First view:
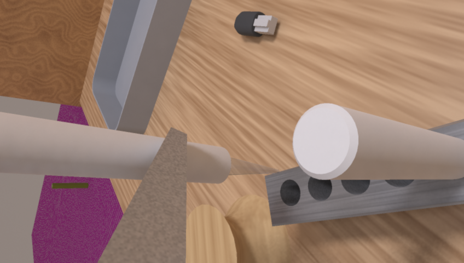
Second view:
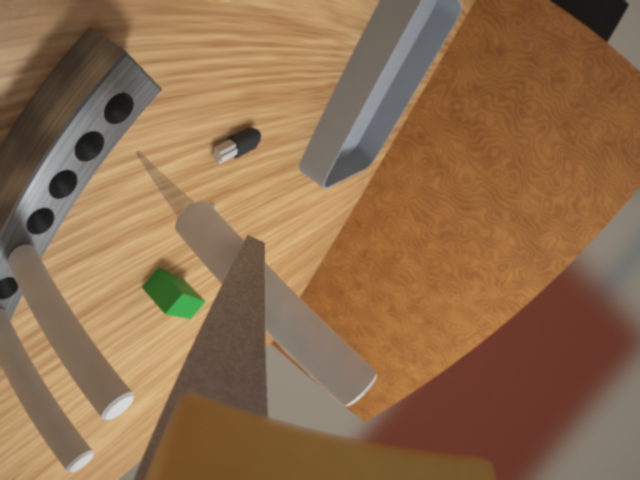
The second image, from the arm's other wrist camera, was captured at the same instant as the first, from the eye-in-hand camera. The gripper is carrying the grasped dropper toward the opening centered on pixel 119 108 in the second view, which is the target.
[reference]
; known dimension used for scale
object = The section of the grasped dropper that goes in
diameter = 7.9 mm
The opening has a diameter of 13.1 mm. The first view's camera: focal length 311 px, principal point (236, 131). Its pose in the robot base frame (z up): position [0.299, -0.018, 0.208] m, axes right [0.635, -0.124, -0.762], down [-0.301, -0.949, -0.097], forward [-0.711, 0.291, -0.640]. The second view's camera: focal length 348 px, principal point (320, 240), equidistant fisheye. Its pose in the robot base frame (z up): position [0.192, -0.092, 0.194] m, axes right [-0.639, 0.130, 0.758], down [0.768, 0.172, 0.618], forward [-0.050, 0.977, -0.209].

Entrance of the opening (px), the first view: (290, 192)
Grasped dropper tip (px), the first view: (278, 171)
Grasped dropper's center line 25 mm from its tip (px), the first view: (240, 167)
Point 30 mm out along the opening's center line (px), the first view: (245, 194)
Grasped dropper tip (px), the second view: (137, 152)
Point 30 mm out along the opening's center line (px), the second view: (159, 146)
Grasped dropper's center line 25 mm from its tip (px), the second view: (172, 194)
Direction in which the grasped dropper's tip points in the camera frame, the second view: [-0.71, -0.68, 0.18]
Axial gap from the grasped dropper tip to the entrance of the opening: 14.7 mm
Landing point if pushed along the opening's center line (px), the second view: (119, 134)
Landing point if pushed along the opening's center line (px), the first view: (298, 171)

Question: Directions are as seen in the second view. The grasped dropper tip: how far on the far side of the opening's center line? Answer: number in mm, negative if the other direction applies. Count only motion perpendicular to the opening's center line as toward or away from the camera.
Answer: +9.7

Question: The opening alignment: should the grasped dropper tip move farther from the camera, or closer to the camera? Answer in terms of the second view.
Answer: Closer

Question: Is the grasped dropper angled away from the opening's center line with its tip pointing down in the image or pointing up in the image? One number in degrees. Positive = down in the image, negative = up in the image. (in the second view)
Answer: -4

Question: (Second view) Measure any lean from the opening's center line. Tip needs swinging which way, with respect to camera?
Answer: Away from the camera.

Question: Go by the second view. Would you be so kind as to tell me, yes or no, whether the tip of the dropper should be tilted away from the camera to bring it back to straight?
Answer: Yes

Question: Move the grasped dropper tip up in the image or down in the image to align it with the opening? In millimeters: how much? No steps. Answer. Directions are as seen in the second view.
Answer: 6.7 mm up

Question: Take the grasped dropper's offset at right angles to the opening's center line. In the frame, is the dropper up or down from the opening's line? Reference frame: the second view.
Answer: It's down from the line in the frame.
